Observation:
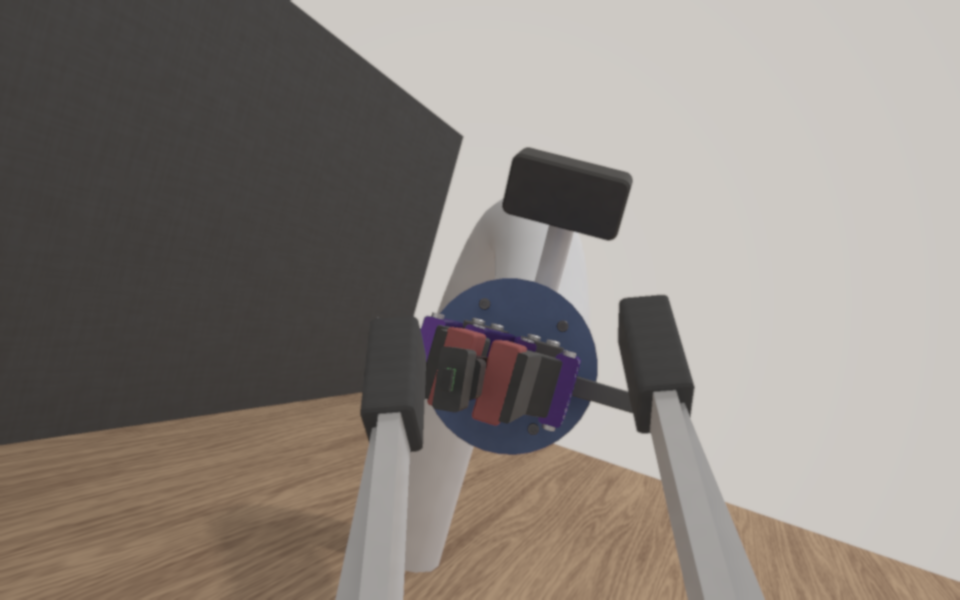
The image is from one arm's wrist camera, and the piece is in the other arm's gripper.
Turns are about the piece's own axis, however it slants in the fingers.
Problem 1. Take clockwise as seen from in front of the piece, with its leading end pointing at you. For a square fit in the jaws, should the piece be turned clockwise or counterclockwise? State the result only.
clockwise
